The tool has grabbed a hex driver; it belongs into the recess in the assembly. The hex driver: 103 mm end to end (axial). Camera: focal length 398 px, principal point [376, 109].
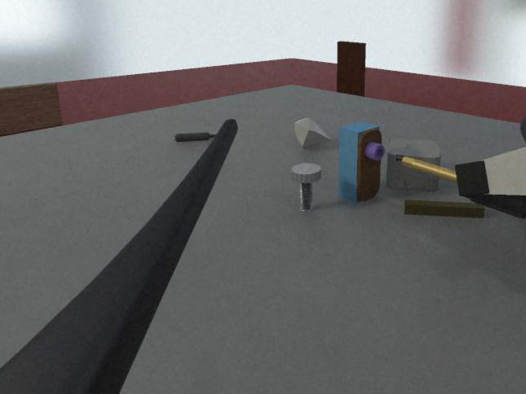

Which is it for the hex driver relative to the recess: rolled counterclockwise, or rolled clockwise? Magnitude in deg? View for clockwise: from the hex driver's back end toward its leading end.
Unclear from this view: somewhere between 42.0° clockwise and 1.0° counterclockwise. I'd look again from closer, or from another side.

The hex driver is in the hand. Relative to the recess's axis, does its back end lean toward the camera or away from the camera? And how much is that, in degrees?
Away, 1.3°
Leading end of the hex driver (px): [403, 160]
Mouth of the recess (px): [379, 152]
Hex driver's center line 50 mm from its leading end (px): [461, 178]
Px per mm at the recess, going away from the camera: 0.7
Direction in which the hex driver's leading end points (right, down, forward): [-0.78, -0.18, 0.60]
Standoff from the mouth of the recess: 24.9 mm
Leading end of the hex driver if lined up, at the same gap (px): [403, 160]
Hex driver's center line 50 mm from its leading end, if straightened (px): [460, 178]
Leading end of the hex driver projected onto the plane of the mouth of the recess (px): [379, 152]
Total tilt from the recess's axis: 1.4°
